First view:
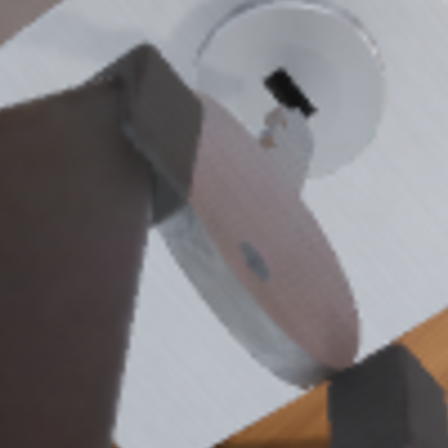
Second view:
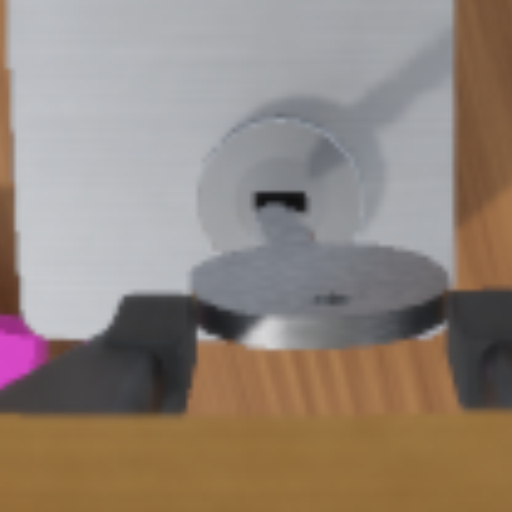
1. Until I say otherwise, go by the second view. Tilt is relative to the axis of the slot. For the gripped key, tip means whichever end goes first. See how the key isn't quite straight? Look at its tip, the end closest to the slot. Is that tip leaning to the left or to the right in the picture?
Left
